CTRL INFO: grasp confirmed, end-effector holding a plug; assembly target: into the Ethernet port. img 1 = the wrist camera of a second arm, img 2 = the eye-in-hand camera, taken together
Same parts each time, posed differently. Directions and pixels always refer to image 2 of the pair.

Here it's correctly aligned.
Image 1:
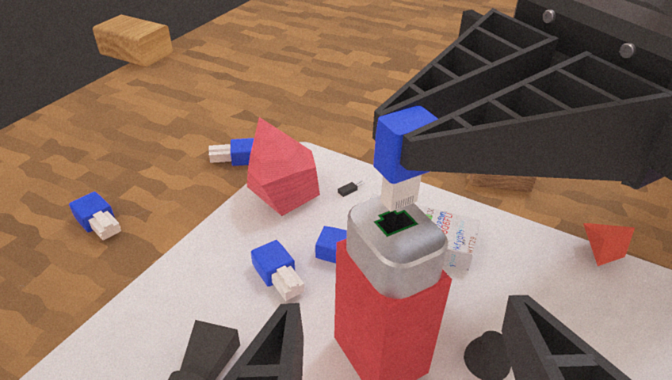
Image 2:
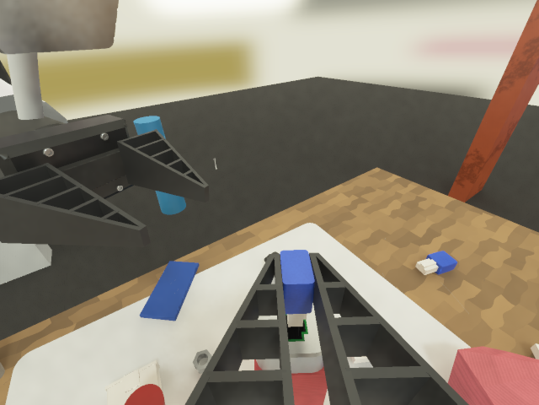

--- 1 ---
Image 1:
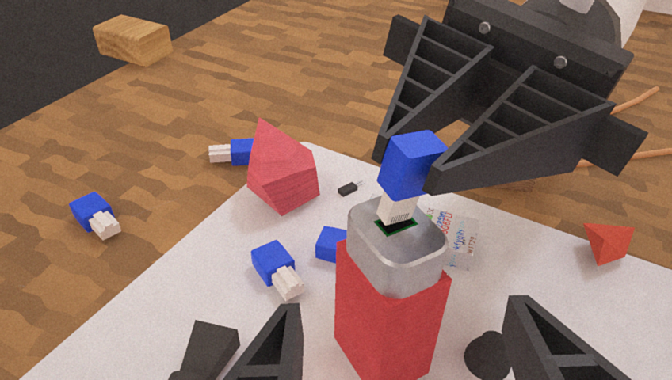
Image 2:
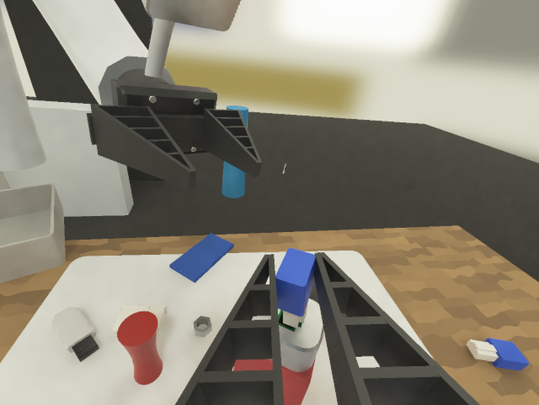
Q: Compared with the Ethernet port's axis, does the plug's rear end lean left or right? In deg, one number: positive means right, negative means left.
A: -7

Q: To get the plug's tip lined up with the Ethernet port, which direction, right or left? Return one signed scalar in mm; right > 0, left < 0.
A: -2.0
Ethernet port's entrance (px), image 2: [289, 315]

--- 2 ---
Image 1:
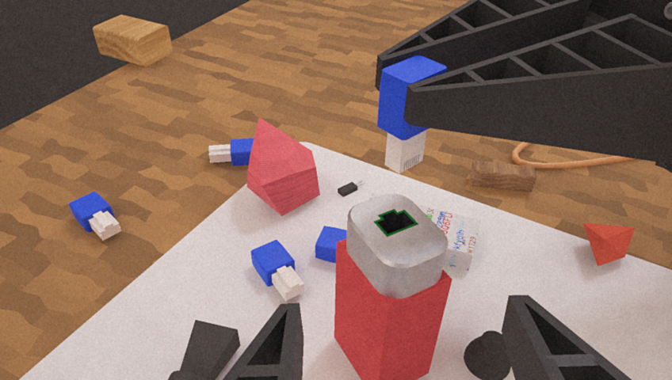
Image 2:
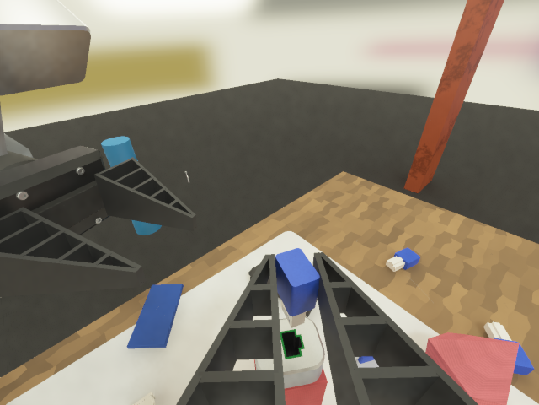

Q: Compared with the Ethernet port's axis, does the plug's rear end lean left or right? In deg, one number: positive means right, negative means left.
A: 1

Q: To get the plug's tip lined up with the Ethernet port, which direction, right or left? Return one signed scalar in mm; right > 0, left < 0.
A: 0.0
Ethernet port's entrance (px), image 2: [290, 343]

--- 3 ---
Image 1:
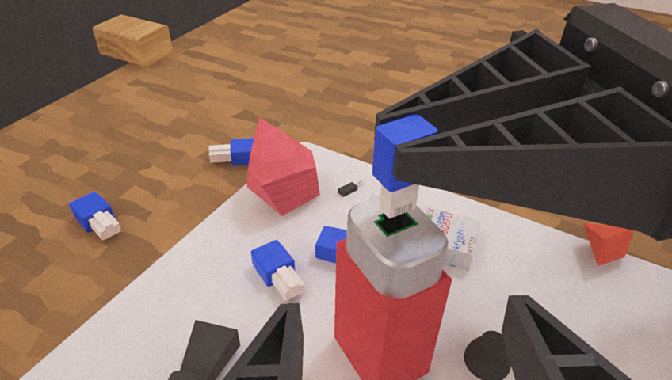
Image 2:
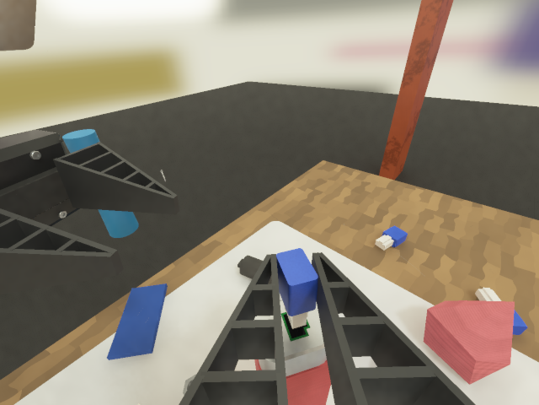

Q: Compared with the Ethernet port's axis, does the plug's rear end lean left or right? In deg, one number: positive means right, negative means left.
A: 0

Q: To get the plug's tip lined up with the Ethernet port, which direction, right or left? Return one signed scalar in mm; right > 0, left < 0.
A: 0.0
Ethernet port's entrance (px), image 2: [294, 324]
